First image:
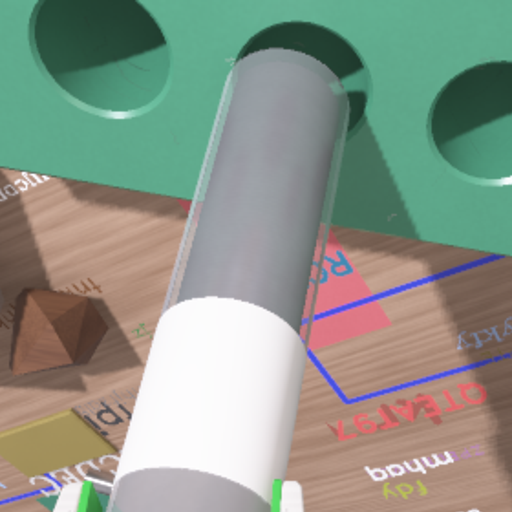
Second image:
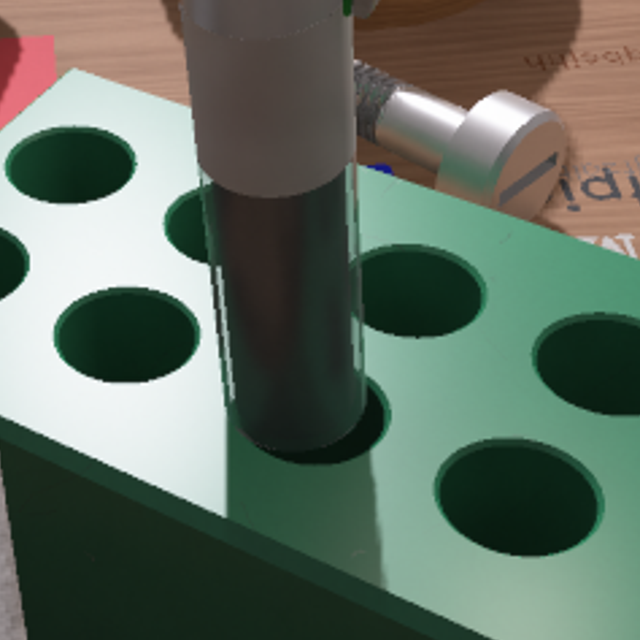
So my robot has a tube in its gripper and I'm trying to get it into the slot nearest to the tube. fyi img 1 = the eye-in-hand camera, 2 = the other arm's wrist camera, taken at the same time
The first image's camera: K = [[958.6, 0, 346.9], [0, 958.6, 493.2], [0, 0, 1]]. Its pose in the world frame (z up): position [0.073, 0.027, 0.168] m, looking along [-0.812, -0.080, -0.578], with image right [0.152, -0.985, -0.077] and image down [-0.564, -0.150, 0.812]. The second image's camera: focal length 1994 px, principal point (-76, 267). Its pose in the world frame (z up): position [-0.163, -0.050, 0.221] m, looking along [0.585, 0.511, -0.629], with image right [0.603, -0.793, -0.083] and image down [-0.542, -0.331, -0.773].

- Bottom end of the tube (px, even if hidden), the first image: (288, 100)
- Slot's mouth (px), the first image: (302, 90)
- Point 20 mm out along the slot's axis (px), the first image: (285, 184)
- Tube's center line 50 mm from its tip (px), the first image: (217, 408)
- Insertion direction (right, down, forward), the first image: [0.08, -0.81, 0.58]
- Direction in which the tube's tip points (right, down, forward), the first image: [0.12, -0.87, 0.48]
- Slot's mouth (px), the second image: (311, 410)
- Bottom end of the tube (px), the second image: (295, 403)
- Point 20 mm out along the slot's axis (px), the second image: (318, 283)
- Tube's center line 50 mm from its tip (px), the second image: (270, 83)
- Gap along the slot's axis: 1.1 mm
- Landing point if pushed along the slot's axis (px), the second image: (294, 410)
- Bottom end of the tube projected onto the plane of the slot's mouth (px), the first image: (288, 95)
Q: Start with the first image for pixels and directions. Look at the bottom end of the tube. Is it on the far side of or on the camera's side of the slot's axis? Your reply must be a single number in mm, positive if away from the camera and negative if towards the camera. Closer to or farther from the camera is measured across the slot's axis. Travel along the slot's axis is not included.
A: 1.2
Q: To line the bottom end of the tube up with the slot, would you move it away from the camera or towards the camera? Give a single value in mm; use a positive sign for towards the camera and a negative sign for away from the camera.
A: 1.2
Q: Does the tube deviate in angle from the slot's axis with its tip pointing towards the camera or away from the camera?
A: Towards
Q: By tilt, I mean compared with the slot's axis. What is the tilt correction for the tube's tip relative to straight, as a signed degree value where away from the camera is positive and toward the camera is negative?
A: +7°
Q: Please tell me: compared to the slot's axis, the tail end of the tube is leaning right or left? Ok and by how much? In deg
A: Left, 1 deg
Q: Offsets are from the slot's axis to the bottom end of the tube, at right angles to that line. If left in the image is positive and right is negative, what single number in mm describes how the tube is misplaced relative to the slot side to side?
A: +1.6 mm
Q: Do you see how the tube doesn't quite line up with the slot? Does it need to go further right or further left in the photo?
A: It needs to go further right.
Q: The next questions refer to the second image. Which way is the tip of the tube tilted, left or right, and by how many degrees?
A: Right, 5 degrees
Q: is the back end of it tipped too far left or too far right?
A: left
